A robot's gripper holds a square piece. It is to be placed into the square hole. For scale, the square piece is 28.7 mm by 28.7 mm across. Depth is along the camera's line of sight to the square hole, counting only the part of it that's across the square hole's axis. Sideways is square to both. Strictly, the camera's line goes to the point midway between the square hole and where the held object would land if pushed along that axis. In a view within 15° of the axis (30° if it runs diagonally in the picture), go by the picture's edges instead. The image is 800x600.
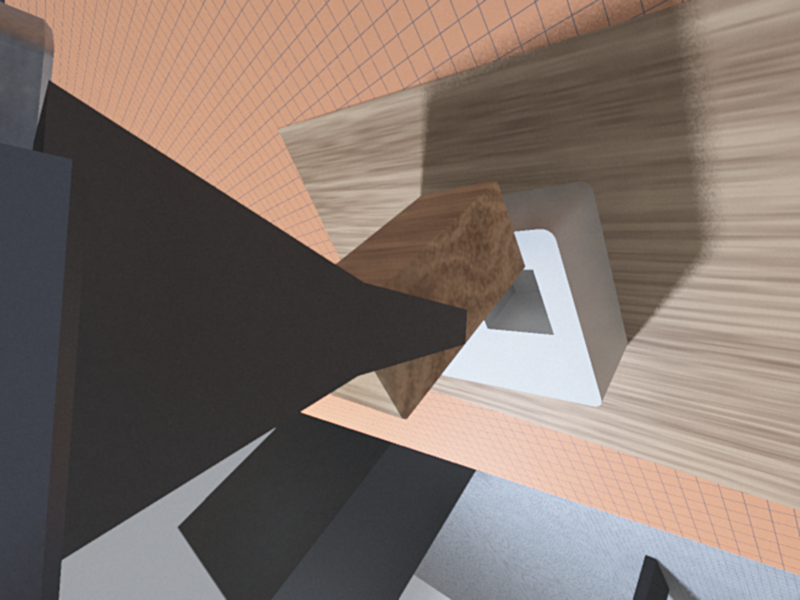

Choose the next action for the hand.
Move the square piece 25.6 mm right and 27.7 mm away from the camera. Then push it straight in.
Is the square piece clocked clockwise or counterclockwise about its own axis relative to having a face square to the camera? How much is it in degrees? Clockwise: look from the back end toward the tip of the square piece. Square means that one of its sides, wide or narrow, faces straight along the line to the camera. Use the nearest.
clockwise, 31°
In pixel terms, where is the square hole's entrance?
(507, 302)
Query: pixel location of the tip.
(472, 229)
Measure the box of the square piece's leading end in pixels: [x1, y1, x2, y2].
[424, 181, 524, 266]
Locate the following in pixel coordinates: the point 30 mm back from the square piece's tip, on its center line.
(419, 282)
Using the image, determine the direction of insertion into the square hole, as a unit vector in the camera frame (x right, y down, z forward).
[0.59, -0.59, 0.55]
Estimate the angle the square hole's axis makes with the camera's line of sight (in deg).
47°
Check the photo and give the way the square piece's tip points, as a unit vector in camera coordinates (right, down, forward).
[0.59, -0.59, 0.55]
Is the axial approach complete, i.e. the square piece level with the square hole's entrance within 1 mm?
no
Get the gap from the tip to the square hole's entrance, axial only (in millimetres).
11.0 mm
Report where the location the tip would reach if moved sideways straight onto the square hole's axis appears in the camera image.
(494, 320)
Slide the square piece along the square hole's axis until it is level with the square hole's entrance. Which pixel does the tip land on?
(488, 212)
